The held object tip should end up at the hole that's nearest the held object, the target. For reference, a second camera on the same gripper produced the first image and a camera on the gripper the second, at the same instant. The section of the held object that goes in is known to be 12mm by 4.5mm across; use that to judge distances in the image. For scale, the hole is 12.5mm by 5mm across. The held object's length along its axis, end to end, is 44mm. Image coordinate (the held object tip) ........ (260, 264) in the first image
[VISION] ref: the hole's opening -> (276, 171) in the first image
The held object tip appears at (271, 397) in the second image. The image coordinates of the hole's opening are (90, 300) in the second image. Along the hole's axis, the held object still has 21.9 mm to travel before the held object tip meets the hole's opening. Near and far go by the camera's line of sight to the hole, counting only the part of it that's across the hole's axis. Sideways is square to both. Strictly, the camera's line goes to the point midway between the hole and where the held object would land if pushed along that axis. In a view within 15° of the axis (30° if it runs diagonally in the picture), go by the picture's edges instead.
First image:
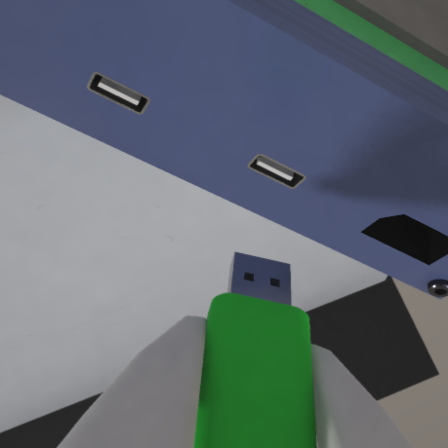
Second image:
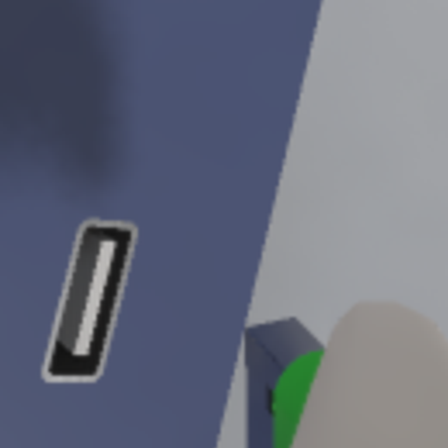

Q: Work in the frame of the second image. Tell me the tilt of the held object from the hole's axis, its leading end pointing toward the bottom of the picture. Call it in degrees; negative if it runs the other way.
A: -7
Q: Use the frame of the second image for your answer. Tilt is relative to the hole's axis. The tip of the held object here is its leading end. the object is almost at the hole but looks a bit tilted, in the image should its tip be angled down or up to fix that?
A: its tip should be angled down.
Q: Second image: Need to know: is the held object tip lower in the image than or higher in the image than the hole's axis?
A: higher
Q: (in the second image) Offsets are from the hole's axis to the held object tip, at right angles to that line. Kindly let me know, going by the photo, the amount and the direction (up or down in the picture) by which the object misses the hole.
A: Up, 2.7 mm
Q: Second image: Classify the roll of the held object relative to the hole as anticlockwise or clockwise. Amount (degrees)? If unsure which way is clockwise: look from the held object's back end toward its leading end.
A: anticlockwise, 17°
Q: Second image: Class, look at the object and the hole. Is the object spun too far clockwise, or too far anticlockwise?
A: anticlockwise
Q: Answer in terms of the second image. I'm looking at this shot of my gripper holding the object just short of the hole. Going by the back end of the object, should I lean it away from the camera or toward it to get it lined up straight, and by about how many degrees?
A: Away from the camera, 9°
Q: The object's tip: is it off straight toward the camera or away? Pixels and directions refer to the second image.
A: Away, by 9°.
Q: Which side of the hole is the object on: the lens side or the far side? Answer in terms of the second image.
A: the far side
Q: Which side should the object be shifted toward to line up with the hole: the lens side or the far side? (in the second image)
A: the lens side
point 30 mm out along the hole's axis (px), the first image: (264, 291)
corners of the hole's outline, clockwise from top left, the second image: (84, 225), (132, 229), (96, 375), (46, 374)
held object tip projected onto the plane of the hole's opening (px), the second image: (135, 293)
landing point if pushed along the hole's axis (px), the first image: (269, 182)
